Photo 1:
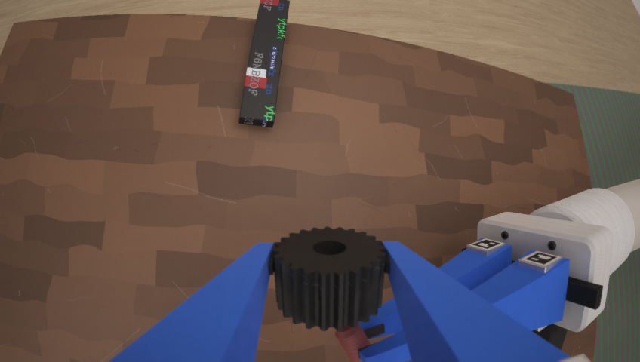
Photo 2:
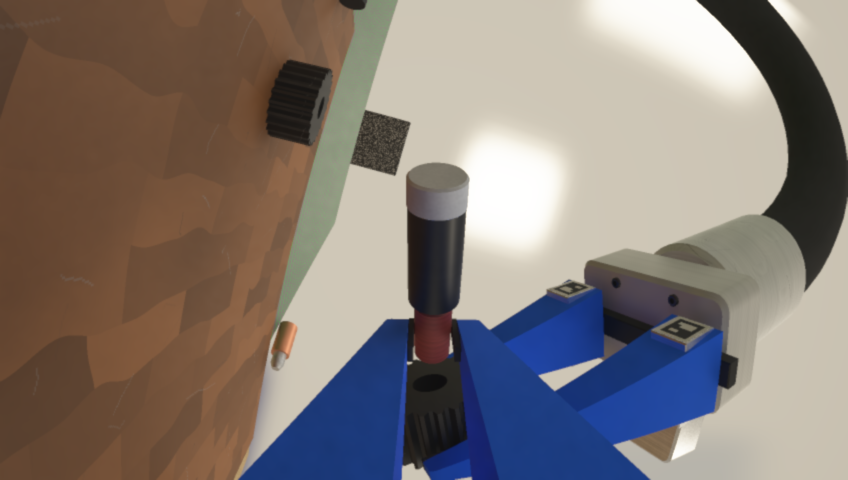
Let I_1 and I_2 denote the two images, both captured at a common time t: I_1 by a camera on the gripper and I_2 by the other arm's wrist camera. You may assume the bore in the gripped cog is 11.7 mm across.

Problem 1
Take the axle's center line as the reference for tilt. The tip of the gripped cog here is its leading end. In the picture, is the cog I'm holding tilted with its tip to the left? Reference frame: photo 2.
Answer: Yes

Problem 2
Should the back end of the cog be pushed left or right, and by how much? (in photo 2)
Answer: Left, 11°

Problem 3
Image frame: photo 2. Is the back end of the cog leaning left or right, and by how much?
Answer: Right, 11°

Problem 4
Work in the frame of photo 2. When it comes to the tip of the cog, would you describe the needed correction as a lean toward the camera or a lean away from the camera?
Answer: Toward
